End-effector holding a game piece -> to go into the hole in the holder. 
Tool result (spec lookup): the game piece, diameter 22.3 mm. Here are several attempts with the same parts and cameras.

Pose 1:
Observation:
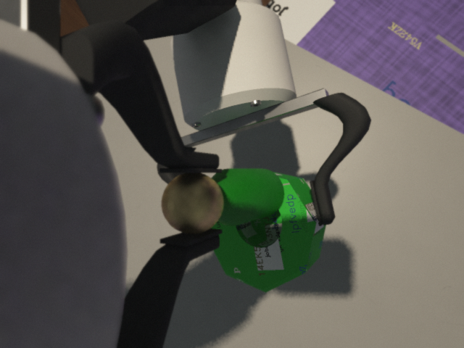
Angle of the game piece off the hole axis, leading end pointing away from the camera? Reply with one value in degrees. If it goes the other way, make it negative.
-3
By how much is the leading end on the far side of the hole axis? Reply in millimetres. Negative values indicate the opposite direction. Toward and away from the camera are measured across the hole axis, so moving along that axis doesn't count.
-6.9
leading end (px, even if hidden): [262, 192]
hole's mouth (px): [257, 221]
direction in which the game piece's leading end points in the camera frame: [0.55, -0.01, 0.84]

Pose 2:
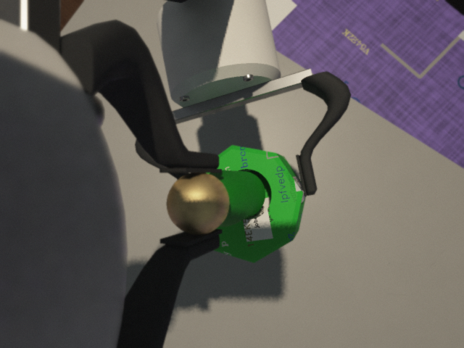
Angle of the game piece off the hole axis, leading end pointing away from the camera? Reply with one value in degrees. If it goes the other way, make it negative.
0
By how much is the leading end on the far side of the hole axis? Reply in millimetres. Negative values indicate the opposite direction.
1.0
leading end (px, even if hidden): [243, 194]
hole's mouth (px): [246, 194]
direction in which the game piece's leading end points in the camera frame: [0.33, 0.01, 0.94]

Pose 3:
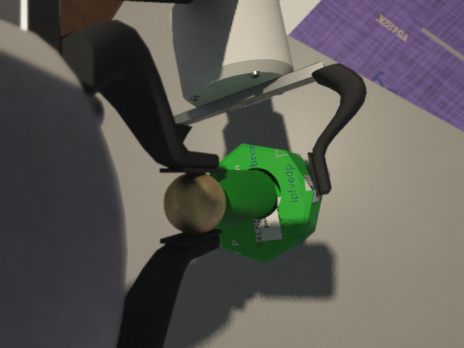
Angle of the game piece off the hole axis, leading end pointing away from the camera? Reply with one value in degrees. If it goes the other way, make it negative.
0
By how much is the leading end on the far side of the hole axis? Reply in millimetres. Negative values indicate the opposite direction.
0.0
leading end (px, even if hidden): [254, 193]
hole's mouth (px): [256, 193]
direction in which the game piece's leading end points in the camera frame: [0.46, 0.00, 0.89]
